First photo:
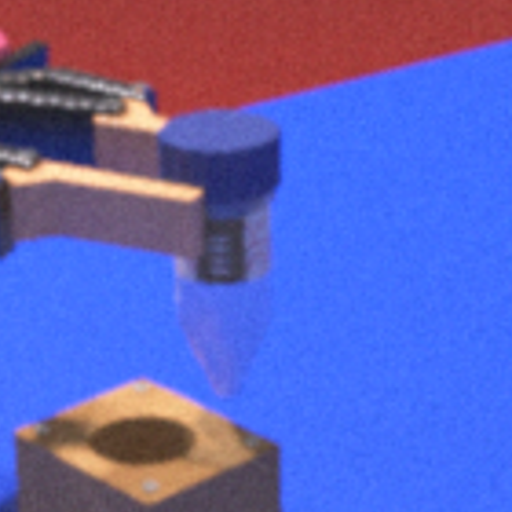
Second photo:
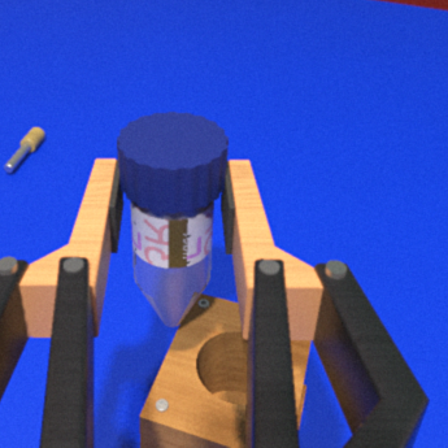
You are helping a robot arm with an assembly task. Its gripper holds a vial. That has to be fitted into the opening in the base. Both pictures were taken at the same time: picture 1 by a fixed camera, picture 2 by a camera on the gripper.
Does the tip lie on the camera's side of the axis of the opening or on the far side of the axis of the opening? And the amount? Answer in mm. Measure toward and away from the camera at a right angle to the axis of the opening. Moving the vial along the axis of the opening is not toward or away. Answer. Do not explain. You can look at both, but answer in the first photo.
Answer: 13.0 mm to the far side
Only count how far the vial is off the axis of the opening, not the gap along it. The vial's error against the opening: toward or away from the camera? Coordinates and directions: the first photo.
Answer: Away
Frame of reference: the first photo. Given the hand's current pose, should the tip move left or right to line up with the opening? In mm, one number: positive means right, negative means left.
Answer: -23.1
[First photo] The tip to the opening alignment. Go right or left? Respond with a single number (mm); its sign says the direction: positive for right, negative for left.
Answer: -23.1
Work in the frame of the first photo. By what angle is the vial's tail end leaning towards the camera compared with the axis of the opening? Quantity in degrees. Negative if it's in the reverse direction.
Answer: -1
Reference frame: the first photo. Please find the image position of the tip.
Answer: (227, 392)
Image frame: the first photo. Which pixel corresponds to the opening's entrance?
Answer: (142, 440)
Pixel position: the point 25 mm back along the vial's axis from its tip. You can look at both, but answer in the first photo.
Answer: (224, 307)
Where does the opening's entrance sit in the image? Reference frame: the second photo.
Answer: (238, 365)
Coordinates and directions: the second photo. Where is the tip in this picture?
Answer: (171, 320)
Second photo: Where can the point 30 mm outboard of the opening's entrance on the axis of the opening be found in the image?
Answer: (245, 302)
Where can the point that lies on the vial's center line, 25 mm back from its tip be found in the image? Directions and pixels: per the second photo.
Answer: (172, 267)
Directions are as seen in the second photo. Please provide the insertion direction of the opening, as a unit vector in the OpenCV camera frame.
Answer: [-0.01, 0.86, 0.51]
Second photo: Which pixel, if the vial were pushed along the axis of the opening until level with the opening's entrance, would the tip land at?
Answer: (171, 333)
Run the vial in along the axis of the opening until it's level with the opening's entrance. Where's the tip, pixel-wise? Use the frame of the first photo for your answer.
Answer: (228, 415)
